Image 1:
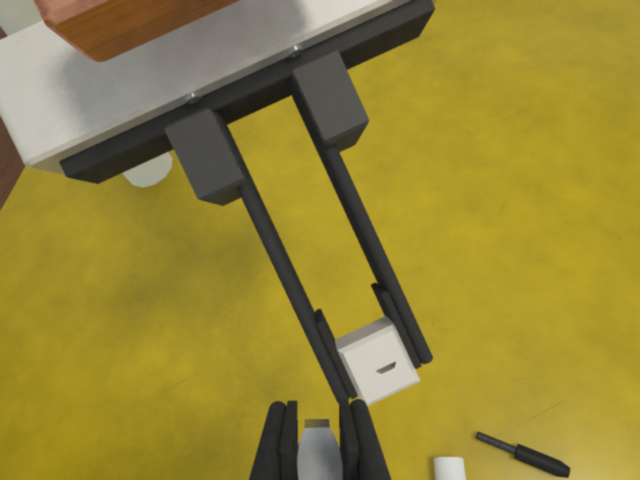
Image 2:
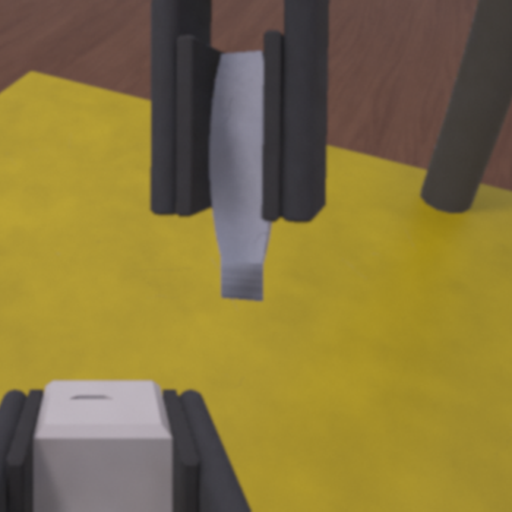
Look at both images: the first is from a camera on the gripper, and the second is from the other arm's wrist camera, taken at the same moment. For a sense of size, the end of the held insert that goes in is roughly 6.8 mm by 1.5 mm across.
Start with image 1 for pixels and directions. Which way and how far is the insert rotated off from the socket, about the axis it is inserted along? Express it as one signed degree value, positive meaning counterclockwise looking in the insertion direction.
-25°

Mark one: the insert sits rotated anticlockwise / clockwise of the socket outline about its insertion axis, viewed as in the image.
clockwise

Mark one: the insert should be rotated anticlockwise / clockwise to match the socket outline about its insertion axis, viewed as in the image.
anticlockwise

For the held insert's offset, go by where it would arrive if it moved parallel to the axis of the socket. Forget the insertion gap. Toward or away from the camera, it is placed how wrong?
Too far away from the camera

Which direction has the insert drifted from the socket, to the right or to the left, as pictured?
It has drifted to the left.

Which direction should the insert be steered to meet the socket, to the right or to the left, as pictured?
It should be steered to the right.
